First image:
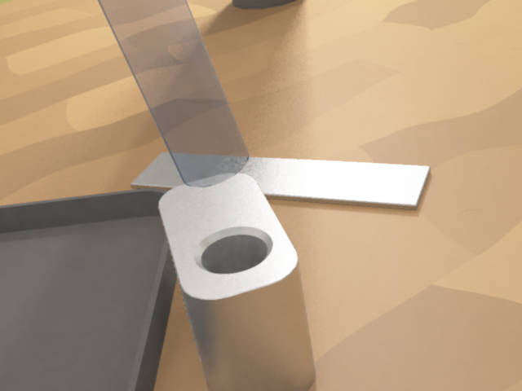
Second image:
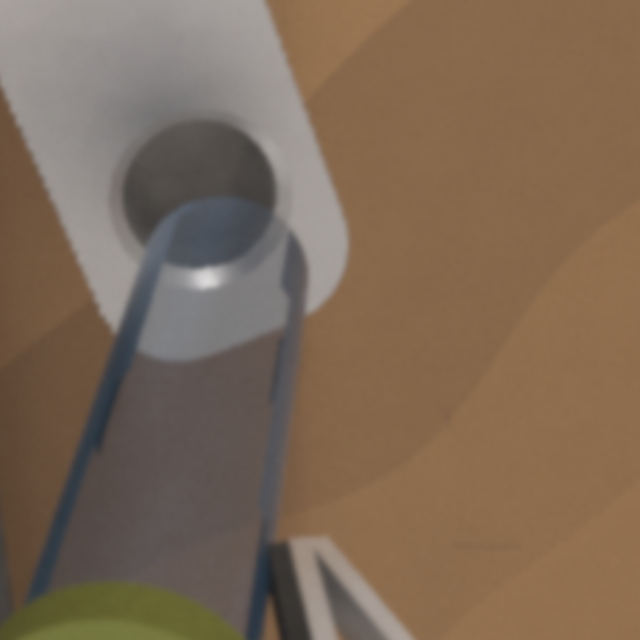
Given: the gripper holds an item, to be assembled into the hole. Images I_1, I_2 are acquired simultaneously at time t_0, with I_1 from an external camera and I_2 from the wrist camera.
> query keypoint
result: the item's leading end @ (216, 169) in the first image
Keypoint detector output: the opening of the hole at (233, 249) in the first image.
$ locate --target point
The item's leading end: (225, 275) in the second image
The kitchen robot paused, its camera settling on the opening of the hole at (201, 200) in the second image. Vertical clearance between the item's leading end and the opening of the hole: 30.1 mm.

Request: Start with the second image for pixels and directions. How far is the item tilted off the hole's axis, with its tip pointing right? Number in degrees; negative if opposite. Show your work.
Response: Tip at (225, 275)
50 mm back along its center line: (186, 442)
If it were straight, that would be at (275, 438)
The difference has a component of 86.2 px left
At about 9.38 px/mm, that's 86.2 / 9.38 = 9.2 mm
Its tail end leans asin(9.2 / 50) = 11° that way, so its tip points right
Answer: 11

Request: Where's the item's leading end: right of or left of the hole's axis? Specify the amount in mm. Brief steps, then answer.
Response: Tip at (225, 275), hole at (201, 200)
Gap along the axis ≈ 30.1 mm
Pushed straight in, it lands at (202, 201)
Its miss has a component of 1.0 px right
Scale that way ≈ 7.07 px/mm
Offset = 1.0 / 7.07 = 0.1 mm
Answer: Right, 0.1 mm
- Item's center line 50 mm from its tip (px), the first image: (148, 14)
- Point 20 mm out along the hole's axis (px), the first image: (222, 197)
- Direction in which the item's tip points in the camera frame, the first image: [0.33, 0.81, 0.48]
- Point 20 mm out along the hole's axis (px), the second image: (215, 247)
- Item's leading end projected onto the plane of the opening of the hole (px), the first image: (233, 249)

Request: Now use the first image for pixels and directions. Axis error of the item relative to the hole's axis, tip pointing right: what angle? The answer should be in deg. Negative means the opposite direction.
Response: 11

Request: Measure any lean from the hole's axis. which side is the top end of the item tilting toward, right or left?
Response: left
